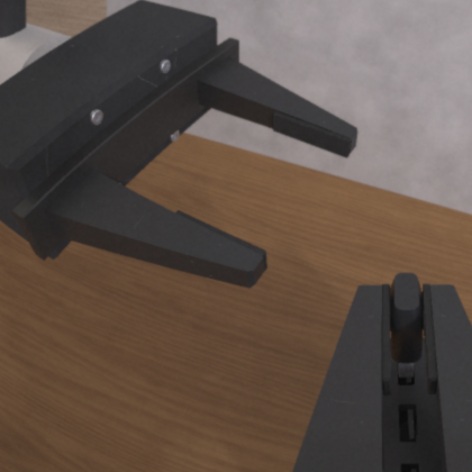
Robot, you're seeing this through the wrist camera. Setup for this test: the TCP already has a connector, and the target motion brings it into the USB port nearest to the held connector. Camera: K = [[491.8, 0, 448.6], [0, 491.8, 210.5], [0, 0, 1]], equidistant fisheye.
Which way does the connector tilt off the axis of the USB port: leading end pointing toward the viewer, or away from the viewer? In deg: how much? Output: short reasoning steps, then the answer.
Leading end at [405, 361]
30 mm back along its center line: [406, 297]
If it were straight, that would be at [407, 297]
The difference has a component of 0.0 px toward the viewer
At about 2.83 px/mm, that's 0.0 / 2.83 = 0.0 mm
Its back end leans asin(0.0 / 30) = 0° that way
Answer: 0°

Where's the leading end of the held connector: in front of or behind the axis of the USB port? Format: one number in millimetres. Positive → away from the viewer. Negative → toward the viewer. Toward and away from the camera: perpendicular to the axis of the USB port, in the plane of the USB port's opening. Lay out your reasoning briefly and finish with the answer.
Leading end at [405, 361], USB port at [405, 368]
Gap along the axis ≈ 2.4 mm
Pushed straight in, it lands at [405, 365]
Its miss has a component of 2.6 px away from the viewer
Scale that way ≈ 2.64 px/mm
Offset = 2.6 / 2.64 = 1.0 mm
Answer: +1.0

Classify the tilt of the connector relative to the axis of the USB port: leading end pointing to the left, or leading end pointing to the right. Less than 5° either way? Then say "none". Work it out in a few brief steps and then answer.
Leading end at [405, 361]
30 mm back along its center line: [406, 297]
If it were straight, that would be at [407, 297]
The difference has a component of 0.8 px to the left
At about 3.8 px/mm, that's 0.8 / 3.8 = 0.2 mm
Its back end leans asin(0.2 / 30) = 0° that way
Answer: none

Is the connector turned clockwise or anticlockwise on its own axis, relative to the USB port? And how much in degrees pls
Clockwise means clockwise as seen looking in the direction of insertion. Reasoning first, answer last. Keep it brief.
Across its leading end, its midline runs from [398, 361] to [412, 361]
Matched to the USB port, that would run from [398, 361] to [412, 361]
So it's rolled about 0°
Answer: 0°

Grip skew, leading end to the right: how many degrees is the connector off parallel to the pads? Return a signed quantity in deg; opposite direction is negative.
0
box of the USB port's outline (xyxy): [397, 351, 414, 385]
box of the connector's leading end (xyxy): [397, 345, 413, 377]
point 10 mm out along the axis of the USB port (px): [406, 349]
